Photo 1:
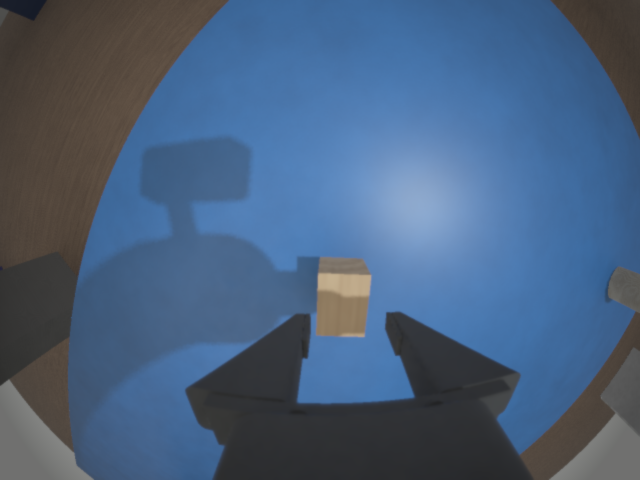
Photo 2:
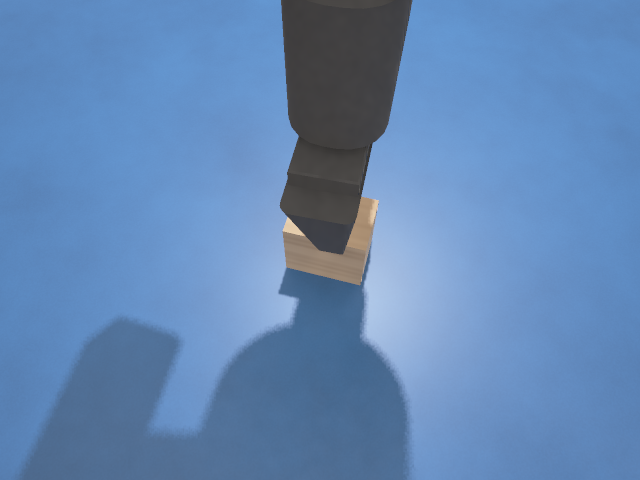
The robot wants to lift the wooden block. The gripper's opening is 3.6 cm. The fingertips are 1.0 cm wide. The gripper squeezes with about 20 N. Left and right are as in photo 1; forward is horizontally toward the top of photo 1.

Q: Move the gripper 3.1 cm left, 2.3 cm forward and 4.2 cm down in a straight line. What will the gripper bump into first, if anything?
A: The wooden block
